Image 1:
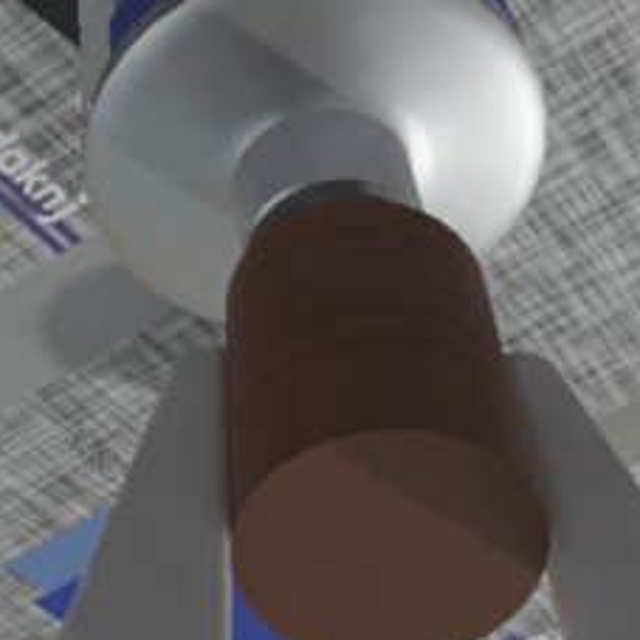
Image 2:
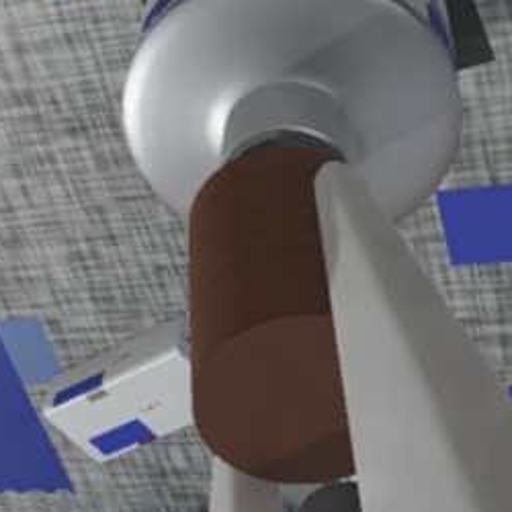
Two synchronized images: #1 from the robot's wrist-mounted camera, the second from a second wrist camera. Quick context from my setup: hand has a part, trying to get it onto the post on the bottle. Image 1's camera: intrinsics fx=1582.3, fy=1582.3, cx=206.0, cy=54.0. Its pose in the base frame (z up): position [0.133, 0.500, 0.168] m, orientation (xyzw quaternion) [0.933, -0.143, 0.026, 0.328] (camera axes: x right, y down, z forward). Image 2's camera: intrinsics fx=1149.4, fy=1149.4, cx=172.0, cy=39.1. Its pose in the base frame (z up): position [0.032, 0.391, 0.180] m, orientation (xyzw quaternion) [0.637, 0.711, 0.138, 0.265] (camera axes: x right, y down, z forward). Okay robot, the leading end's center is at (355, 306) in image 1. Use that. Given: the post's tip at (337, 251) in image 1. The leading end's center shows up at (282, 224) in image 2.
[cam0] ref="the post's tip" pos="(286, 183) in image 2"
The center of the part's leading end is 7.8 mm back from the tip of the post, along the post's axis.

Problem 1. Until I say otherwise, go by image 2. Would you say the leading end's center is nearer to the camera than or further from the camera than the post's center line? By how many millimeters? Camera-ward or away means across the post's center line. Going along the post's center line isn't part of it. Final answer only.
further, 1 mm
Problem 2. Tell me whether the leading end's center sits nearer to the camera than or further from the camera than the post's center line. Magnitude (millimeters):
further, 1 mm
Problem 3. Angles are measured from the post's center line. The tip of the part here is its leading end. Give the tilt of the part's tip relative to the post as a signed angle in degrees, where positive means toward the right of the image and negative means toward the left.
-7°
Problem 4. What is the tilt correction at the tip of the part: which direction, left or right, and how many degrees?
Right, 7°
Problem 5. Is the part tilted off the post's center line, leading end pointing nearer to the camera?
no
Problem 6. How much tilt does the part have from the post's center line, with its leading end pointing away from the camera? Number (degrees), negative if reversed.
2
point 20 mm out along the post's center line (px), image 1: (371, 402)
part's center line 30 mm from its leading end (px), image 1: (388, 545)
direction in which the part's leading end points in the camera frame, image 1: [0.00, -0.47, 0.88]
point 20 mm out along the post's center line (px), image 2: (280, 286)
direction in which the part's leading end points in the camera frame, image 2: [0.00, -0.47, 0.88]
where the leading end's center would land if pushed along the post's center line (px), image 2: (284, 186)
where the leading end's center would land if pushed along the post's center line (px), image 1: (343, 250)
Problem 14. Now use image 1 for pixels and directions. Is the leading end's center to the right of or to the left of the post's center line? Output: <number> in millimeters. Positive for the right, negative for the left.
1
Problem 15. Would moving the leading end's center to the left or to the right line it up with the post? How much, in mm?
left, 1 mm
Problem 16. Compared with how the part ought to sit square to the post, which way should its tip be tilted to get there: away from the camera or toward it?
Toward it
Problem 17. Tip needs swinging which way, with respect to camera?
Toward the camera.
